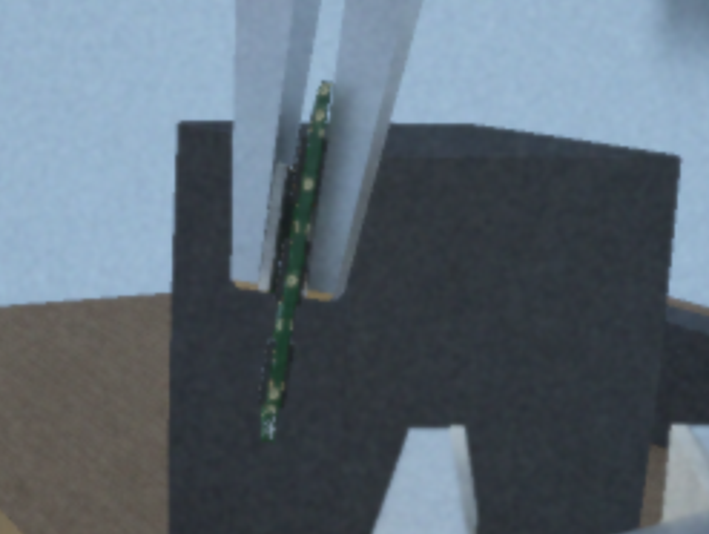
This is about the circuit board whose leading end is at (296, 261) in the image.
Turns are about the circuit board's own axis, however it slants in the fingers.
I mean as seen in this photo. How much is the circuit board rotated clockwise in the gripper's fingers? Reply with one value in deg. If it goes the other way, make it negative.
1.1

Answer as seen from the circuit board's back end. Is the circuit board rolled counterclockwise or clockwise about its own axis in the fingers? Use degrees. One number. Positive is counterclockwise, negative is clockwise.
1.1

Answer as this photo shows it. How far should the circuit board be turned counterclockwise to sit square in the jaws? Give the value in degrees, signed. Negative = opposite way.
1.1
